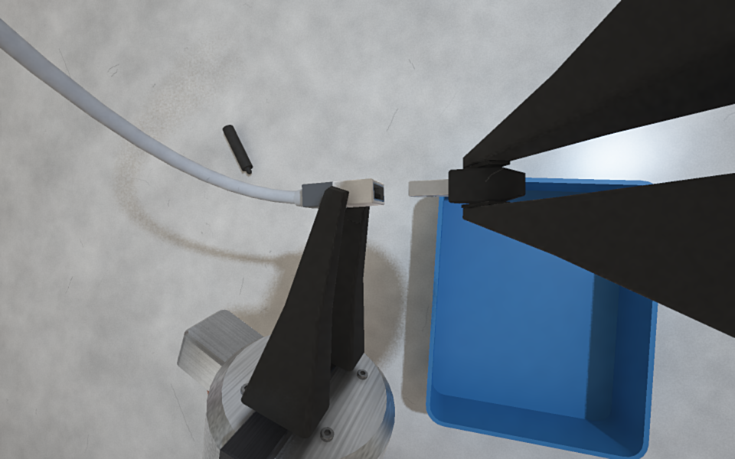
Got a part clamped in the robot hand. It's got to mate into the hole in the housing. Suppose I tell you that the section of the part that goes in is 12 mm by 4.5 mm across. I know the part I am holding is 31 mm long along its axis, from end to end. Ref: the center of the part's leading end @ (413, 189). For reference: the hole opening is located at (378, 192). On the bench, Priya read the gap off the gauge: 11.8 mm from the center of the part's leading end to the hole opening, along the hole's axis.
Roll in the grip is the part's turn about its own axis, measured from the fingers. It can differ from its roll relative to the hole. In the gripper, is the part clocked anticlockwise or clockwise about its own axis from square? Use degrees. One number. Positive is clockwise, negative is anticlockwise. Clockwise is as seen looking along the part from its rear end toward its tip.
-3
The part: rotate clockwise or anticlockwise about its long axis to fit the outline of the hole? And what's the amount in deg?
clockwise, 2 deg
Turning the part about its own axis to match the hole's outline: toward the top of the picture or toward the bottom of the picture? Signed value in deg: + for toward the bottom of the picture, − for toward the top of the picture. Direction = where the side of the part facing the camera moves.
-2
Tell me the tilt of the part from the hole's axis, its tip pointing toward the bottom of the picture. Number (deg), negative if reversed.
-2
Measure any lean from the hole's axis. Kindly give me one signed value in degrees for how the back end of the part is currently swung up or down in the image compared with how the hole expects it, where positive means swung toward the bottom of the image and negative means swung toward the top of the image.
+2°
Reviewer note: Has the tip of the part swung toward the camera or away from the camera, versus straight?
The tip has swung 6° away from the camera.
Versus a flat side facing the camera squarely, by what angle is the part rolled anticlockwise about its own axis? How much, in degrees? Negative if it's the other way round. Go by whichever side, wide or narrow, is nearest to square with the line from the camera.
-4
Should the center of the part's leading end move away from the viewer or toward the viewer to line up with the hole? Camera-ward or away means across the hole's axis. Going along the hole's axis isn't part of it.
away
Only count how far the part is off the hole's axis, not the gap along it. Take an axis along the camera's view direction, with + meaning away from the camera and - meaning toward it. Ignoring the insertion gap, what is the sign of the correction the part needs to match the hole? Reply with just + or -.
+
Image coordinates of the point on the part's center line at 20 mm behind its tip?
(481, 186)
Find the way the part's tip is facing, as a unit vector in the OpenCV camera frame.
[-0.92, -0.01, 0.40]
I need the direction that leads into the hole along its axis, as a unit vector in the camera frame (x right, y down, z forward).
[-0.95, 0.04, 0.30]
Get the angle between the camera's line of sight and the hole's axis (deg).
75 deg
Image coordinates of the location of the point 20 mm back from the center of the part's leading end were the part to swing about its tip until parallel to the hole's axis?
(481, 184)
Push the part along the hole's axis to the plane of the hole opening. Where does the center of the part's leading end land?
(377, 192)
